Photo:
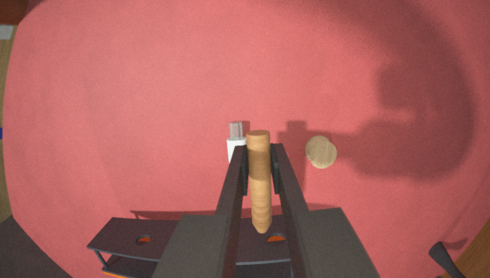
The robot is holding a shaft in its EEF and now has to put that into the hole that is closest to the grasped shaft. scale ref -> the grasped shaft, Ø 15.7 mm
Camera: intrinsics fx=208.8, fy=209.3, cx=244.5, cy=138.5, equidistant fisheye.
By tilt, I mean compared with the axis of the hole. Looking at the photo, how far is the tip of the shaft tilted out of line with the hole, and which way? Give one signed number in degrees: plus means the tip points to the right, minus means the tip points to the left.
-4°

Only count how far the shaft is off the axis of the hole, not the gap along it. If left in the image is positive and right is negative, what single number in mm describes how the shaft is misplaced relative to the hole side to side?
+10.6 mm

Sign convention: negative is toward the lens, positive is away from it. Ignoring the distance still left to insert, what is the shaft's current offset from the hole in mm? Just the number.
2.4

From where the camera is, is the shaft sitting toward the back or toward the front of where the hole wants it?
back

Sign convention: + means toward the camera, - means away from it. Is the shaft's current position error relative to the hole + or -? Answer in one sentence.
The error is -.
